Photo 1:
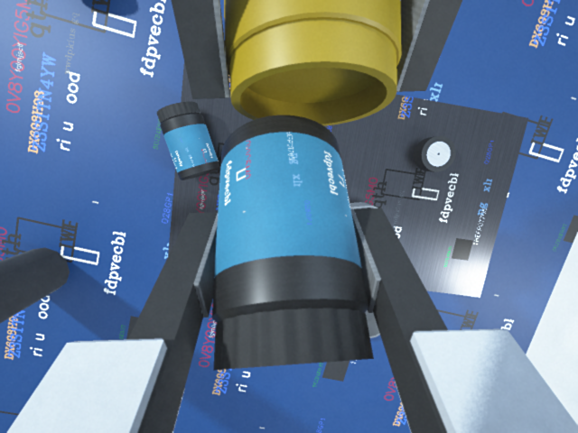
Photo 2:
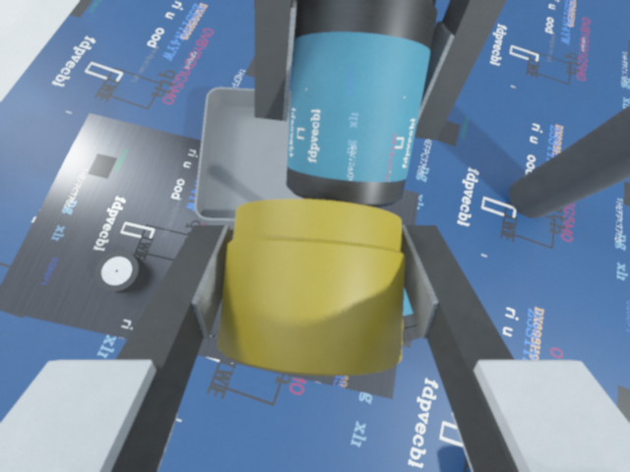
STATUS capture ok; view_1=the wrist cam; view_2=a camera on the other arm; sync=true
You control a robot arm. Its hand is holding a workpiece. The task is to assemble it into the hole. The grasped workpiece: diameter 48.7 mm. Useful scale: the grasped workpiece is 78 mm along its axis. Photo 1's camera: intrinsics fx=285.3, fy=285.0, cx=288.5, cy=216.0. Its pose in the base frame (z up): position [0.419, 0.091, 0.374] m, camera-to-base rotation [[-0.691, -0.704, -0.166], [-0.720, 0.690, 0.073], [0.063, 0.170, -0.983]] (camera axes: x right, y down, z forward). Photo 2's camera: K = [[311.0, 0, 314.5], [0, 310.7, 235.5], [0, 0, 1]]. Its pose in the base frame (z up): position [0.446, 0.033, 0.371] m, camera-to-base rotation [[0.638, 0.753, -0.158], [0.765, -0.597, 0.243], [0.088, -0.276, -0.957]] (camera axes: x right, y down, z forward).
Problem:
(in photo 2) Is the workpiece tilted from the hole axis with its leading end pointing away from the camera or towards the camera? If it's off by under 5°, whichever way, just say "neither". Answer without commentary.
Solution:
Away

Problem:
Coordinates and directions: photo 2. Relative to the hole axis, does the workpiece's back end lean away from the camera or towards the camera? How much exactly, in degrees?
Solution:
Towards, 28°

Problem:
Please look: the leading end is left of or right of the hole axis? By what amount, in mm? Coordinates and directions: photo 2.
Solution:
Right, 9 mm

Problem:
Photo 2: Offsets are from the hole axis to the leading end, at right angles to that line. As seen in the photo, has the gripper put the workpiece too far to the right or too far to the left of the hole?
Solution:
It has put it too far to the right.

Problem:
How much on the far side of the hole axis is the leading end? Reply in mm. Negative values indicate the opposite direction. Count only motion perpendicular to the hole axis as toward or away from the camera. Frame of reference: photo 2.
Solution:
19

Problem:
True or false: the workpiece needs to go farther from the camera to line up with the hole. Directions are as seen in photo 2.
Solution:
False

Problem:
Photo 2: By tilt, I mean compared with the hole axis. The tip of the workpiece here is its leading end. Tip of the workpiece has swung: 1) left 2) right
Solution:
1

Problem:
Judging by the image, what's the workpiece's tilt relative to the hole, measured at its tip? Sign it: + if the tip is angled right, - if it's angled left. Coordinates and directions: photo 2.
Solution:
-2°

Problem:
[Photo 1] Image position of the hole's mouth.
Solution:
[311, 103]

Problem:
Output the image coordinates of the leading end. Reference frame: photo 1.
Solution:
[280, 156]

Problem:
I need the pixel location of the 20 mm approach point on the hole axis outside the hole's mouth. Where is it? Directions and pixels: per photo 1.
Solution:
[313, 158]

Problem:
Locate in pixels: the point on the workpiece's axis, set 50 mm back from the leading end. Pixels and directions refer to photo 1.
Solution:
[288, 271]

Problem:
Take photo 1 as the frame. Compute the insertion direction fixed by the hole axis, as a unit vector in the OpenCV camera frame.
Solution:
[-0.02, -1.00, -0.02]

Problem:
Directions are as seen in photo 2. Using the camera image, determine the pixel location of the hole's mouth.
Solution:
[318, 219]

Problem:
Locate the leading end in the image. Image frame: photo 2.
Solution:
[343, 192]

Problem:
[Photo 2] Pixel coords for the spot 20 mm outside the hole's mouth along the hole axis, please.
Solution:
[322, 166]

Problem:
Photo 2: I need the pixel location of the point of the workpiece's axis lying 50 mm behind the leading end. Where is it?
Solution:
[359, 59]

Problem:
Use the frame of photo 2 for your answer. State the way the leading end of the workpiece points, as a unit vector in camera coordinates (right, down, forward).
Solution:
[-0.08, 0.93, 0.36]

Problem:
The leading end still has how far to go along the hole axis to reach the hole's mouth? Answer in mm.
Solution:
16 mm

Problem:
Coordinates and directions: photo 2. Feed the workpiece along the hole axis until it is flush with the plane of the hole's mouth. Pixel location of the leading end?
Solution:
[341, 229]

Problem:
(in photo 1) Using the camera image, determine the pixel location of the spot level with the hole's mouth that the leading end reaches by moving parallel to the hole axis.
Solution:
[280, 119]

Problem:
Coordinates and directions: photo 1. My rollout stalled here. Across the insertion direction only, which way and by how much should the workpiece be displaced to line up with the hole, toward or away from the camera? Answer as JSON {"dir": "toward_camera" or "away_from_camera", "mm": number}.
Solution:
{"dir": "toward_camera", "mm": 17}

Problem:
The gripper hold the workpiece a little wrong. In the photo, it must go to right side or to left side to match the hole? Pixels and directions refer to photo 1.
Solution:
Right side

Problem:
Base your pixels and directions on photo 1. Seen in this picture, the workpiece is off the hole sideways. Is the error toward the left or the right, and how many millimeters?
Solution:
Toward the left, 13 mm
